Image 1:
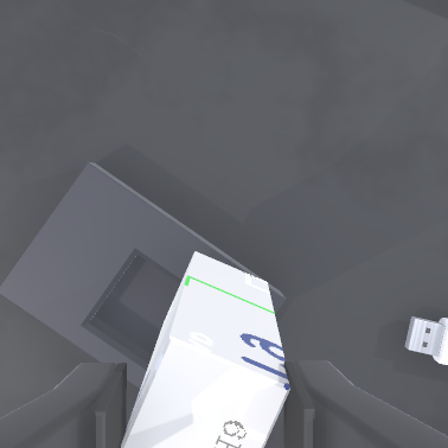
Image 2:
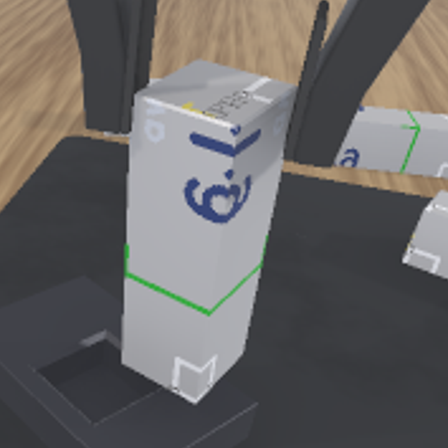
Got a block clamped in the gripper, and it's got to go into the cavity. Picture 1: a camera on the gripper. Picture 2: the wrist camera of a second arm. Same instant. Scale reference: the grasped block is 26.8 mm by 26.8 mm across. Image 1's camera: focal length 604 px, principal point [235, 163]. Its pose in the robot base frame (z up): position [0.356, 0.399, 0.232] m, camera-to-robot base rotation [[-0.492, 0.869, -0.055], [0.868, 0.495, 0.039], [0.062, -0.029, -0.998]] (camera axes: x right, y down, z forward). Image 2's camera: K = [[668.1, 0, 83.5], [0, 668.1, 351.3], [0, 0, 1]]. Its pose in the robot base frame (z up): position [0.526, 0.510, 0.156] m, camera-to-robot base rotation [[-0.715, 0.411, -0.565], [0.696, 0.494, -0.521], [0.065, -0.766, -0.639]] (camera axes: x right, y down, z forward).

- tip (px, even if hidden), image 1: [215, 301]
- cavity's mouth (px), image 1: [146, 312]
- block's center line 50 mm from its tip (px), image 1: [210, 357]
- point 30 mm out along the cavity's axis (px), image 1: [137, 334]
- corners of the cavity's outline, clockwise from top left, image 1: [136, 254], [204, 301], [156, 371], [87, 324]
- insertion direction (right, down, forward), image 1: [-0.06, 0.03, 1.00]
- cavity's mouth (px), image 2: [100, 373]
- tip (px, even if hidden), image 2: [182, 359]
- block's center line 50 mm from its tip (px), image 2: [199, 221]
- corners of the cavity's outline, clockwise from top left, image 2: [36, 366], [105, 334], [165, 381], [94, 420]
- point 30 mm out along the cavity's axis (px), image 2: [108, 296]
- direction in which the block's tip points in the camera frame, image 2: [0.01, 0.72, 0.69]
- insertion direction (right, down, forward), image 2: [-0.06, 0.77, 0.64]
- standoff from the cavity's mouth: 8.9 mm
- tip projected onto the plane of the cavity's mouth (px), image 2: [178, 381]
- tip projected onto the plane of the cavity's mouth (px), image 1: [214, 296]

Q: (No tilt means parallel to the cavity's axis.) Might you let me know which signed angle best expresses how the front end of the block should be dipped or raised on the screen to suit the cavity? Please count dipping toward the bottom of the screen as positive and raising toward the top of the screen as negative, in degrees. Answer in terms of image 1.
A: +5°

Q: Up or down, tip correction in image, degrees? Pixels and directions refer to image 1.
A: Down 5°

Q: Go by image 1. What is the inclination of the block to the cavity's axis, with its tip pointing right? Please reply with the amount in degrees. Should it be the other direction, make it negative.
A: +3

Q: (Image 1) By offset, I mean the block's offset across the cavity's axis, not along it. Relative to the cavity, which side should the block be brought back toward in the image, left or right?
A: Left

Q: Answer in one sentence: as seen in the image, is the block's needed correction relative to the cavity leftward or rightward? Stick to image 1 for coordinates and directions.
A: Its needed correction is leftward.

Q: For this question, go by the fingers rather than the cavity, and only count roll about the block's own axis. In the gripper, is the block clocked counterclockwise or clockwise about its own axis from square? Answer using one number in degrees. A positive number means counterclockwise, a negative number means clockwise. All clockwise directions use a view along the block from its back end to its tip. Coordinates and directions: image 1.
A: -23

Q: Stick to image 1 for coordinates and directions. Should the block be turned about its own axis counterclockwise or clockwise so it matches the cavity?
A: clockwise

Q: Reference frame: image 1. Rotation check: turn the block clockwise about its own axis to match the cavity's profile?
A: yes

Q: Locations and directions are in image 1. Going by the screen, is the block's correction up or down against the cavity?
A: The correction is down on the screen.
